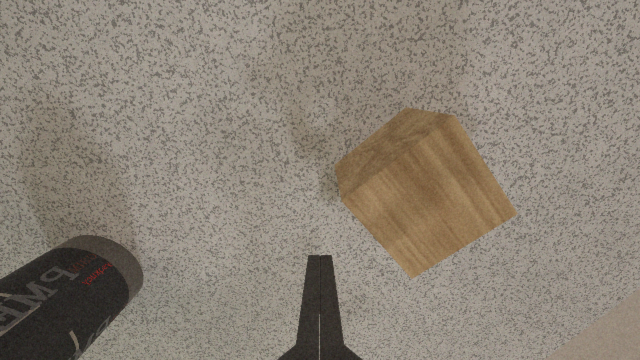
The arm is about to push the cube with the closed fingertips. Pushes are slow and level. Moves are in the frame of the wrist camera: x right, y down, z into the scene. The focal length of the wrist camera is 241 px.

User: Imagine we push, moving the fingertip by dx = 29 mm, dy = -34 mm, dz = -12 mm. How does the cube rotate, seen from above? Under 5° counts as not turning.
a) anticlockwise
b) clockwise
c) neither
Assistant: b
